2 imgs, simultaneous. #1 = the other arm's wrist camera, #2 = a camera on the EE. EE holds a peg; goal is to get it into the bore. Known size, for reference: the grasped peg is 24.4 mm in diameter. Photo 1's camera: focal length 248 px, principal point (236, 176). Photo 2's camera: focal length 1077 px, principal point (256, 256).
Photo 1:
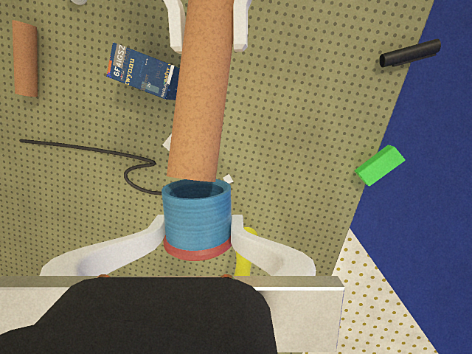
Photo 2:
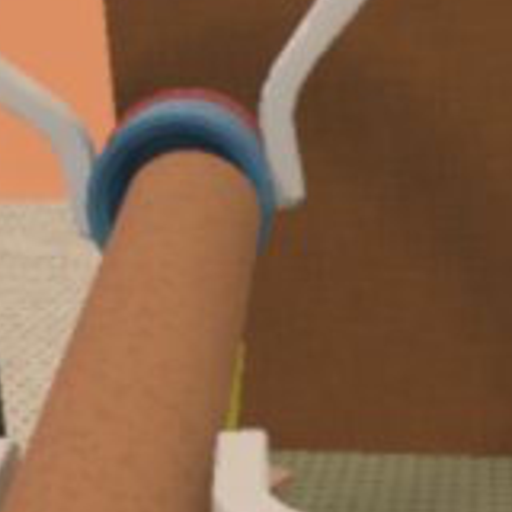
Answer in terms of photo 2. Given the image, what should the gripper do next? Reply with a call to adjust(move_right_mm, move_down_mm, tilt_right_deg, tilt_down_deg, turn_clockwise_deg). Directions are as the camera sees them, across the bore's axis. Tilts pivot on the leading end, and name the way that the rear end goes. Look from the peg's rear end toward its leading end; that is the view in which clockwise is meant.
adjust(-2.8, -0.4, 5, -17, 0)
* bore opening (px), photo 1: (196, 187)
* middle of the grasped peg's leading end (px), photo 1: (191, 178)
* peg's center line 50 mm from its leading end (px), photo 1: (203, 79)
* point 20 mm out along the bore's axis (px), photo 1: (194, 148)
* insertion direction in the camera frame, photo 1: [0.00, 0.96, 0.28]
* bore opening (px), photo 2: (178, 206)
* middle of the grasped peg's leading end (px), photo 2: (193, 213)
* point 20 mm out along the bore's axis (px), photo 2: (170, 230)
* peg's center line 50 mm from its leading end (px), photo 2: (145, 384)
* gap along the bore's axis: 4 mm
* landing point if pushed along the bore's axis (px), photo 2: (194, 208)
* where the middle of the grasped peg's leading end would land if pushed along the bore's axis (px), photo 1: (191, 186)
